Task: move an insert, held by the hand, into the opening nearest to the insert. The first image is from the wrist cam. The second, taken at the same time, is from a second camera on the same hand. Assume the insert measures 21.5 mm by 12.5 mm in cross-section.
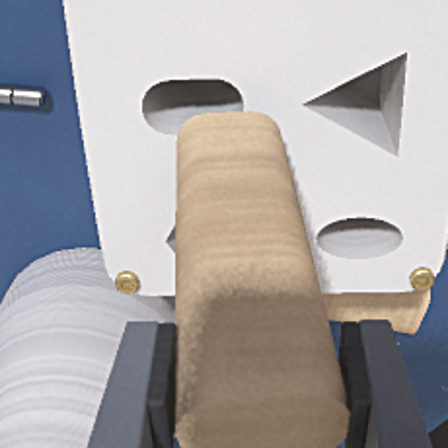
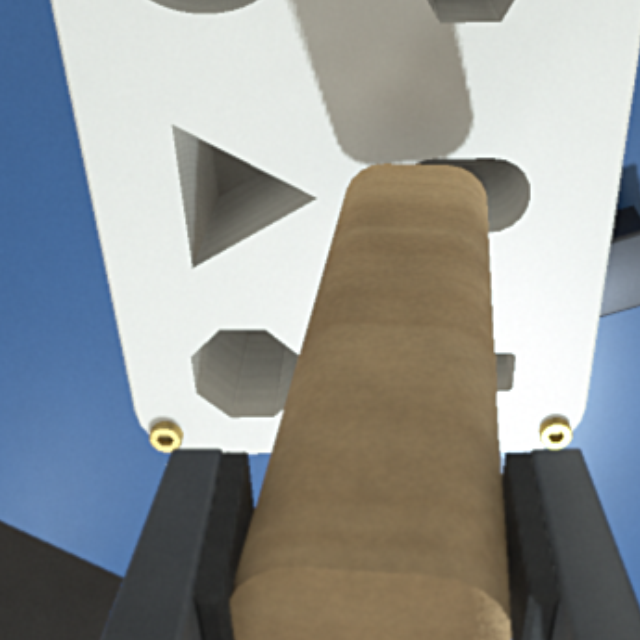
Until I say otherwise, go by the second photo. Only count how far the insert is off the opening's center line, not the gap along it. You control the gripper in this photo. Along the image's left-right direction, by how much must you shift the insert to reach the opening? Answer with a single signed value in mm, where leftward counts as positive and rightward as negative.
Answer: -7.4 mm
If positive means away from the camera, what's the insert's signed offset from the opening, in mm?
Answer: -4.6 mm
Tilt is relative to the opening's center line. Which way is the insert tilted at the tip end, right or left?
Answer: Right
